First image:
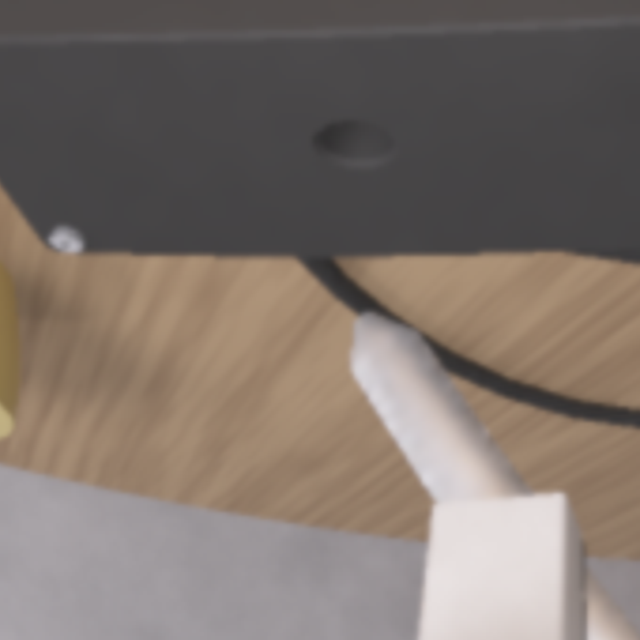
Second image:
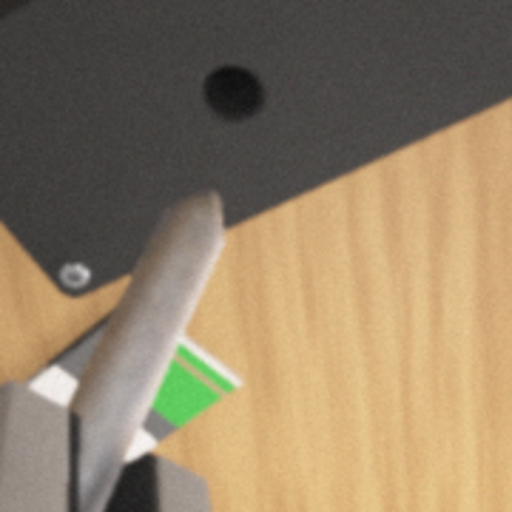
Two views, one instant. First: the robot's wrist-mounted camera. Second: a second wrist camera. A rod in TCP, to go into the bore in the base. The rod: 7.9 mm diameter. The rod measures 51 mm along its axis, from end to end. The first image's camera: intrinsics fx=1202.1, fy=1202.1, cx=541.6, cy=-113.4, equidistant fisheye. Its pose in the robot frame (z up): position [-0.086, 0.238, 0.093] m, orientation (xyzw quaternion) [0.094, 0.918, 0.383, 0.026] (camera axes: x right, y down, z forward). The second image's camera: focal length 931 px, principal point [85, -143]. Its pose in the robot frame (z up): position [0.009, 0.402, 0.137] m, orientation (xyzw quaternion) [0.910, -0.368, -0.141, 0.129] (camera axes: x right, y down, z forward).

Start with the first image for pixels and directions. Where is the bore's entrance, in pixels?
[355, 145]

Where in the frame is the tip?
[364, 320]

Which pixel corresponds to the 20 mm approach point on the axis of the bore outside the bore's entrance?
[344, 306]

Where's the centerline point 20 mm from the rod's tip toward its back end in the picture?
[463, 468]

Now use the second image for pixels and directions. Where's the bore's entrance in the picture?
[231, 93]

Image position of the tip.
[210, 193]

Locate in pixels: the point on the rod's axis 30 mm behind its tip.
[92, 437]

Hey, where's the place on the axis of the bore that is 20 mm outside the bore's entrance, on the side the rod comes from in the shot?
[228, 185]

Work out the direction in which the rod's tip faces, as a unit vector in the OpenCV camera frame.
[0.49, -0.64, 0.59]

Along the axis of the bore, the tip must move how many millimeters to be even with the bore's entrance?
21 mm

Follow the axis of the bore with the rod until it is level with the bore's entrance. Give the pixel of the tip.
[215, 95]

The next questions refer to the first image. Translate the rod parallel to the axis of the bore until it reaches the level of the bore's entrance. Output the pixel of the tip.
[375, 149]

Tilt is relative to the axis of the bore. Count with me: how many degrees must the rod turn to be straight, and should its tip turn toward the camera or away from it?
14 degrees, toward the camera.

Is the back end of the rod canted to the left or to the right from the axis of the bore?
right

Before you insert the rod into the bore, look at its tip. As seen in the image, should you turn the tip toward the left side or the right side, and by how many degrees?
The right side, 30 degrees

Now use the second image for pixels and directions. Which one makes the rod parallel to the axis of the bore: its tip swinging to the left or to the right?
left
